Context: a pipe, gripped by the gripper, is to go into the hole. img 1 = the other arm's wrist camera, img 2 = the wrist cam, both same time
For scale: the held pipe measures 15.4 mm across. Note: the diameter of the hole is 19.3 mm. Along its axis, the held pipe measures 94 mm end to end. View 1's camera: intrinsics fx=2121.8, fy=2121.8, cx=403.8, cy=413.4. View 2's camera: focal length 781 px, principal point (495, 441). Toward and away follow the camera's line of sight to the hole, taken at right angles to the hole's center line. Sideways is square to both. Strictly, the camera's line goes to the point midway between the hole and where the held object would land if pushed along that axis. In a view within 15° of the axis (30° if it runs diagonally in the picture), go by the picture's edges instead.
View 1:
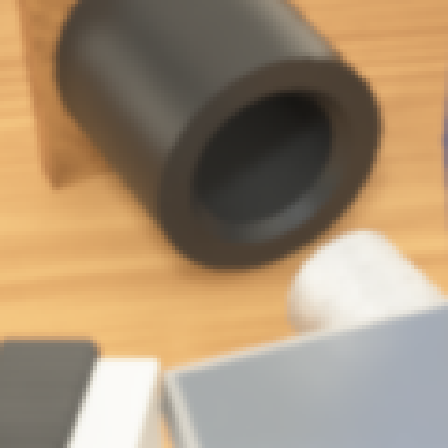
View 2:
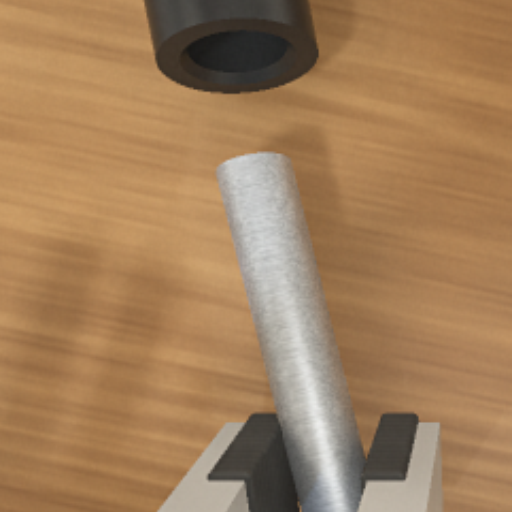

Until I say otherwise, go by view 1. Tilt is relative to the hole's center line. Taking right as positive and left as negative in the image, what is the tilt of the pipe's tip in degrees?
-3°
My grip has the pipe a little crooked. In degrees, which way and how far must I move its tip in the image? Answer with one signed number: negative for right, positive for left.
-3°
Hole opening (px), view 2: (239, 59)
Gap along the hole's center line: 21 mm
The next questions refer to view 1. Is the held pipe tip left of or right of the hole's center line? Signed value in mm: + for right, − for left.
-3
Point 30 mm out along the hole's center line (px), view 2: (268, 208)
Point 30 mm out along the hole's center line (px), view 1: (397, 312)
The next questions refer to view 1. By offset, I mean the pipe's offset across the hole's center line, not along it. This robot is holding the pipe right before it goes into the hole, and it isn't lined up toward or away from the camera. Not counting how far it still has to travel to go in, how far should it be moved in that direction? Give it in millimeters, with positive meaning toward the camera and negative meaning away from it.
+1 mm
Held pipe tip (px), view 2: (253, 167)
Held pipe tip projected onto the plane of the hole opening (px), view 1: (259, 189)
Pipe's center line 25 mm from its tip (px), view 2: (284, 287)
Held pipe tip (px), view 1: (341, 286)
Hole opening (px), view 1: (272, 167)
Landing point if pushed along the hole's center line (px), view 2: (234, 66)
